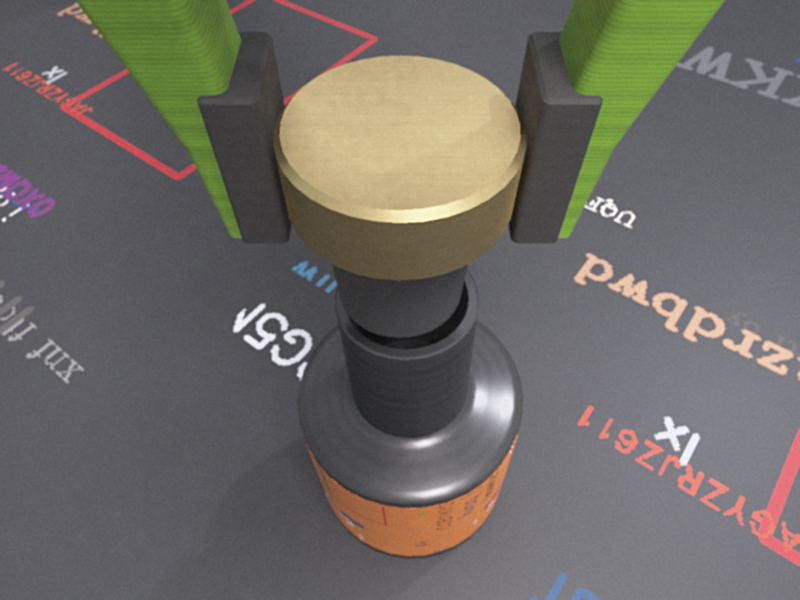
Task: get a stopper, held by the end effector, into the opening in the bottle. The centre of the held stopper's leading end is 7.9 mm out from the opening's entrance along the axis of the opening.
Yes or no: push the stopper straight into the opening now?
No. Move the stopper 1 mm to the right and 3 mm further from the camera. Then guide it straight in.
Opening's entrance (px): [406, 296]
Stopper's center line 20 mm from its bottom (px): [400, 207]
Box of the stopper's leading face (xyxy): [338, 239, 461, 336]
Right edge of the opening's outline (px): [468, 294]
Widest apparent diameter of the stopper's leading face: 122 px
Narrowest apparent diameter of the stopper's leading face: 97 px
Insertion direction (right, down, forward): [0.03, 0.59, 0.80]
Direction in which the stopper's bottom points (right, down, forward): [0.00, 0.58, 0.81]
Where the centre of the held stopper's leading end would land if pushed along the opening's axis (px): [401, 310]
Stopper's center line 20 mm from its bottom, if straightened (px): [396, 206]
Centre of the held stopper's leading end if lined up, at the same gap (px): [405, 270]
